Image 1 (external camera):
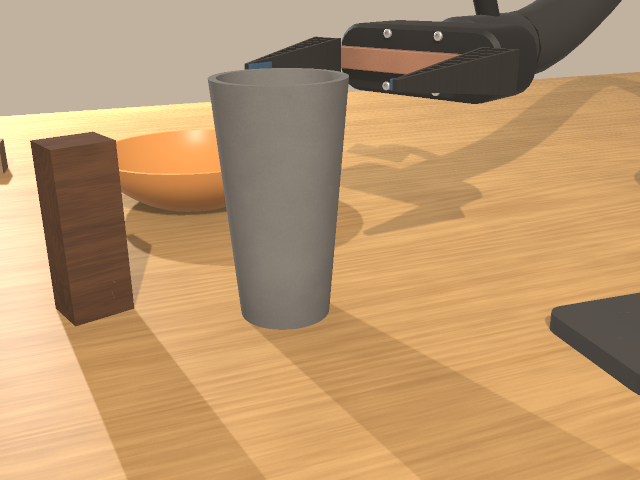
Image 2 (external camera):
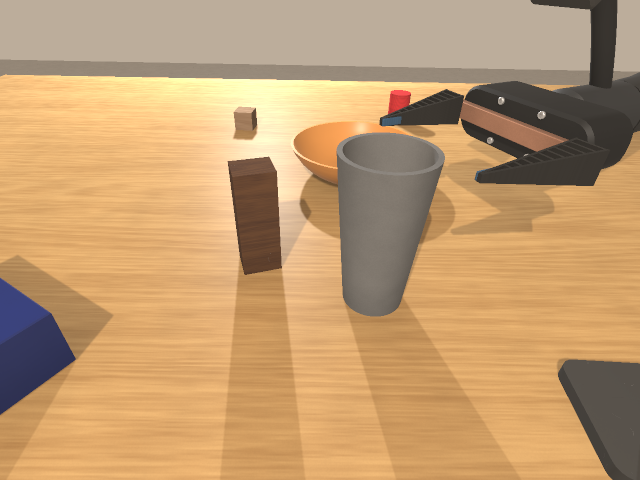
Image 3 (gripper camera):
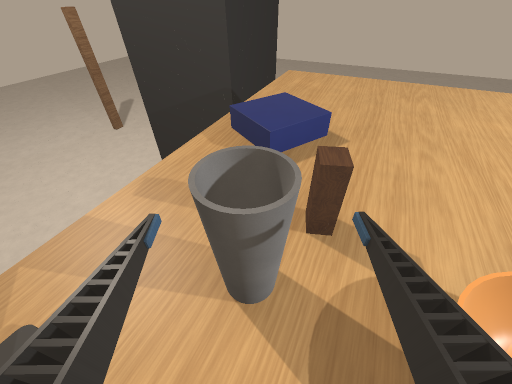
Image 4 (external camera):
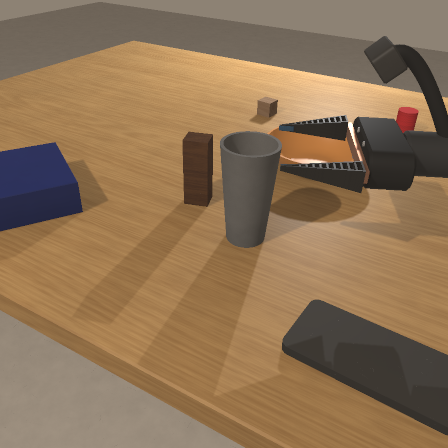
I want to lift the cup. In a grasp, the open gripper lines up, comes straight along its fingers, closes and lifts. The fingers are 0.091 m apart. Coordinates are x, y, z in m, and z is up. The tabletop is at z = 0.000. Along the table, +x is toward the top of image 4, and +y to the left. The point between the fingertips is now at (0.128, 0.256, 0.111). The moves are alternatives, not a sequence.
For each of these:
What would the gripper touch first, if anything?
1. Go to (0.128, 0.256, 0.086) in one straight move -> Nothing
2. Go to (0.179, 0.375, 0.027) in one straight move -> The cup
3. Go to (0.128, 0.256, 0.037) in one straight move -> Nothing
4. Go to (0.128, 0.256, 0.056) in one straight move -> Nothing
